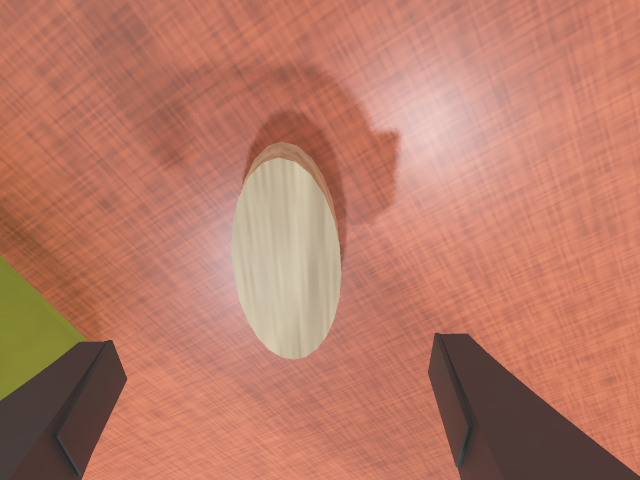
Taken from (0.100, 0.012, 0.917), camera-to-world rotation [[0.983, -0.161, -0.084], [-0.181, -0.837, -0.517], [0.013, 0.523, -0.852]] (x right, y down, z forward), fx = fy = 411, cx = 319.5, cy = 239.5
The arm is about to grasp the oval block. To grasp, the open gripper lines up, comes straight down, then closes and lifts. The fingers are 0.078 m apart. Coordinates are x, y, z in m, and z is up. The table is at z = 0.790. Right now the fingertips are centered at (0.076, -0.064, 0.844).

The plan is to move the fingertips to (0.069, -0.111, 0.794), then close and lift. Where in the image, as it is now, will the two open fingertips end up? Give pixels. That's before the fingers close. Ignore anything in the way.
(202, 345) and (389, 341)

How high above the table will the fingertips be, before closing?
0.004 m

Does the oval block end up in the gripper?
No.

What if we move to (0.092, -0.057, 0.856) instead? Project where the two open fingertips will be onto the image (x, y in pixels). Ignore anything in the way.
(155, 368) and (521, 360)

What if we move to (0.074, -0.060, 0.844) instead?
(109, 349) and (425, 342)
